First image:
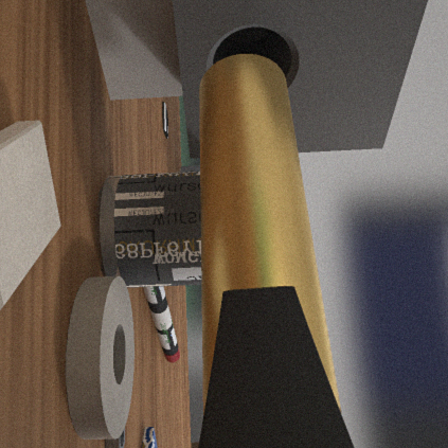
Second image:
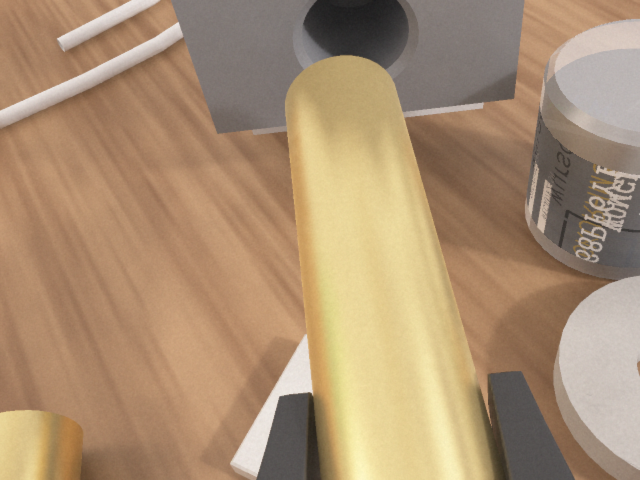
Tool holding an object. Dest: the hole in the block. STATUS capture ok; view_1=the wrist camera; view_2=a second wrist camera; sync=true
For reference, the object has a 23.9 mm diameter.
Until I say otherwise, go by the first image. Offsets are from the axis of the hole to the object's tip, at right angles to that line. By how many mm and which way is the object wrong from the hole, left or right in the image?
3.6 mm left
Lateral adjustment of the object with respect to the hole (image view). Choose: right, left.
Right
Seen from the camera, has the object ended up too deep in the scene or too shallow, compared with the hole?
Too shallow
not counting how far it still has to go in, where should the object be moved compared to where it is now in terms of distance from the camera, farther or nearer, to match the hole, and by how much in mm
farther, 4.7 mm
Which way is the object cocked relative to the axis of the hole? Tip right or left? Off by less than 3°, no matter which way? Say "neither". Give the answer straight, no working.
neither
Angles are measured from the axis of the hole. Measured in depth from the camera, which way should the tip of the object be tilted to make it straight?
Away from the camera
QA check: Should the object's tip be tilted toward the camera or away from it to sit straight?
The tip should be tilted 5° away from the camera.
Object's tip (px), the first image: (242, 90)
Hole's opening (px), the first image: (252, 67)
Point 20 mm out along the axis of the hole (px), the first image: (257, 109)
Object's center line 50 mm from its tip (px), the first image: (256, 247)
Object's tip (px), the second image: (341, 104)
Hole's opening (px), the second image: (355, 39)
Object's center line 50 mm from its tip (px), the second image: (377, 295)
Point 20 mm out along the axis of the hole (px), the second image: (359, 95)
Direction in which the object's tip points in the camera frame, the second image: [-0.10, -0.76, 0.65]
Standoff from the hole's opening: 16.8 mm
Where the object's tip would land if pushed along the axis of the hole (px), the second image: (339, 57)
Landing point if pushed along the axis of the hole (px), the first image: (239, 55)
